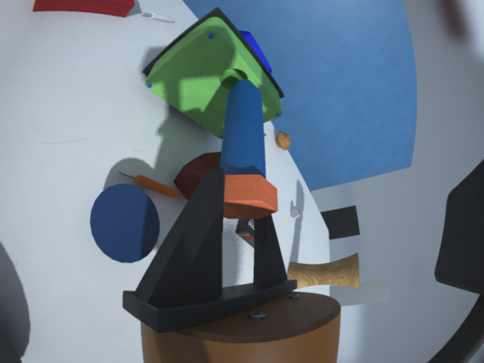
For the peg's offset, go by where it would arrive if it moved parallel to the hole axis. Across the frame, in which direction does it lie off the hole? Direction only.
right

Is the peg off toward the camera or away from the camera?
toward the camera

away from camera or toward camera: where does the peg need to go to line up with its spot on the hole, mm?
away from camera, 8.1 mm

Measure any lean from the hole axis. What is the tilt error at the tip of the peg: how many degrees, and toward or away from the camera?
2.9° away from the camera

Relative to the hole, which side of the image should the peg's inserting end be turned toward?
Left
